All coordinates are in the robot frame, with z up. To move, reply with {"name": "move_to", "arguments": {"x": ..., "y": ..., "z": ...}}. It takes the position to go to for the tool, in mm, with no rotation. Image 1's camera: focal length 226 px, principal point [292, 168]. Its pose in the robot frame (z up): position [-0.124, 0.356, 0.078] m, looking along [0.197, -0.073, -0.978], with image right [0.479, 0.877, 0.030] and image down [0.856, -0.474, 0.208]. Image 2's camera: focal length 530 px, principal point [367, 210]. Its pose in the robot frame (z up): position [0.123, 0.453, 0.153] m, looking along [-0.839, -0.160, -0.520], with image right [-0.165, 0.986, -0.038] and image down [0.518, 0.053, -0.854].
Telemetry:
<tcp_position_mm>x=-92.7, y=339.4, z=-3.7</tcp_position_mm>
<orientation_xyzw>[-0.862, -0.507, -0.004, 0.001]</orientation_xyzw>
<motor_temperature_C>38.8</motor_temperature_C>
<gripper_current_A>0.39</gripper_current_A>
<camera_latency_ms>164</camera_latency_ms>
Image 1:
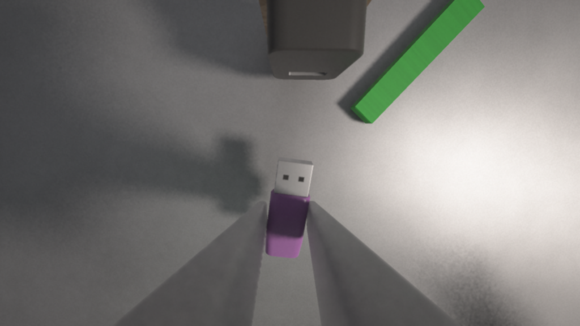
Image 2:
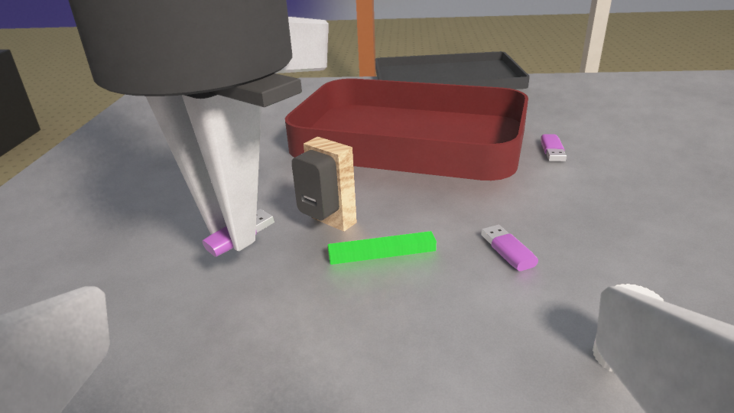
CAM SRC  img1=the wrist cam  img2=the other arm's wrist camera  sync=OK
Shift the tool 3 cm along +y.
{"name": "move_to", "arguments": {"x": -92.7, "y": 369.4, "z": -3.7}}

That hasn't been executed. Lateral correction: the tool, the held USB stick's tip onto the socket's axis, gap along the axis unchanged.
{"name": "move_to", "arguments": {"x": -90.9, "y": 342.7, "z": -6.7}}
